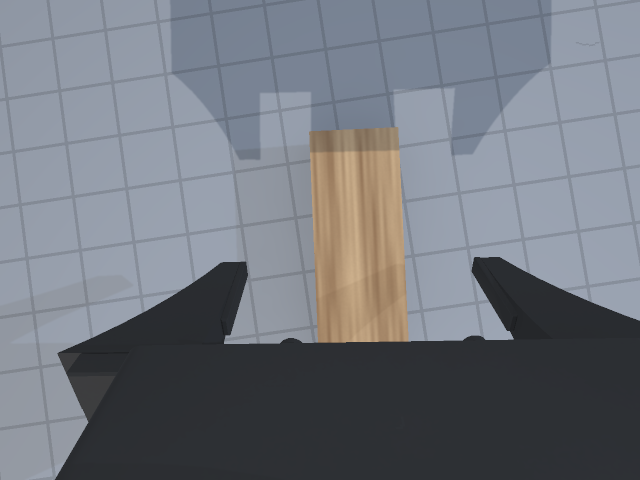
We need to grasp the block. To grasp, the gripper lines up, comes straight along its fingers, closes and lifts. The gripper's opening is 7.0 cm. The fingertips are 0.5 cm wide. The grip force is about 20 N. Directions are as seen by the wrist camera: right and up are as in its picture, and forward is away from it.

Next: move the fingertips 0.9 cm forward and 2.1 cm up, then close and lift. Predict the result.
The fingers miss it, and close on air.
